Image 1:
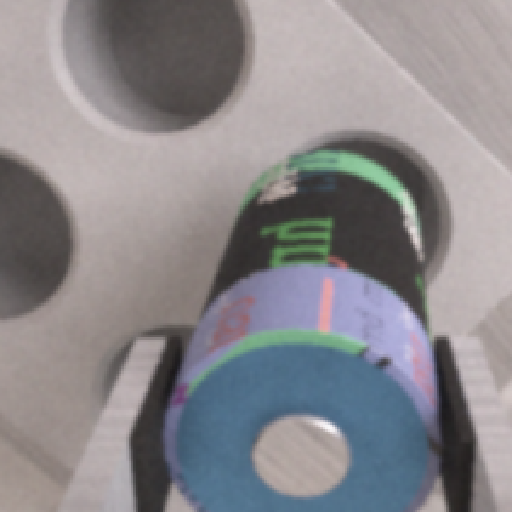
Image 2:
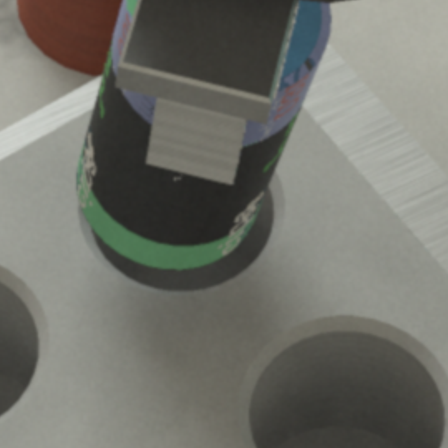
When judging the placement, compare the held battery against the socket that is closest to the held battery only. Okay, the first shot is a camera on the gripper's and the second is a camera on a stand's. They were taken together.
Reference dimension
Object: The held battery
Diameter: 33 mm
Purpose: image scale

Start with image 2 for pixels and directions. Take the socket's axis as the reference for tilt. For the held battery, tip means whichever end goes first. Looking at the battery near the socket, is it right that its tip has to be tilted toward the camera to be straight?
Yes
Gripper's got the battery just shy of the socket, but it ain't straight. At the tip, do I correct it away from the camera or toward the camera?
Toward
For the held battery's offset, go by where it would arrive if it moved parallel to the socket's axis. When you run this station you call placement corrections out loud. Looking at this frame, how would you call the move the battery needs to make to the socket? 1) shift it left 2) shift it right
2
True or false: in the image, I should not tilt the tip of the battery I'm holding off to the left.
True
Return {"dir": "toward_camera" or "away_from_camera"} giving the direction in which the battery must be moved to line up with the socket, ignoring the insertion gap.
{"dir": "away_from_camera"}
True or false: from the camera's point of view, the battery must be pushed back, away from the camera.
True
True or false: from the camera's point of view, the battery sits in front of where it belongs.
True
